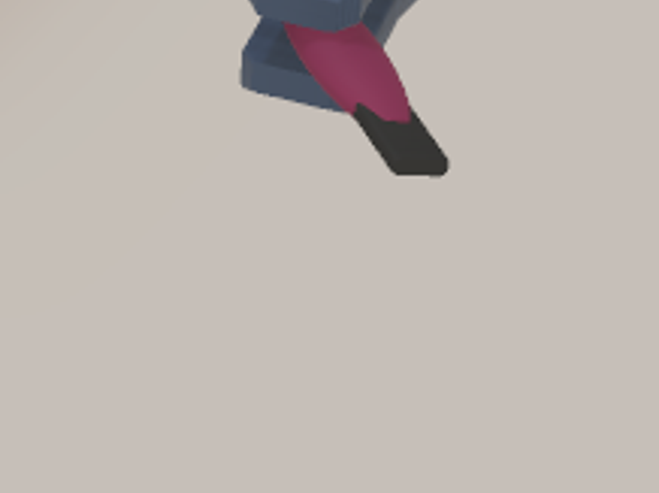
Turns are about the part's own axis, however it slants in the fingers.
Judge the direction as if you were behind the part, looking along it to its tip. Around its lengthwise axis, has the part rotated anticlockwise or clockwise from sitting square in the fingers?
anticlockwise
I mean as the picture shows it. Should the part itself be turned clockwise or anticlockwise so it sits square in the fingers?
anticlockwise
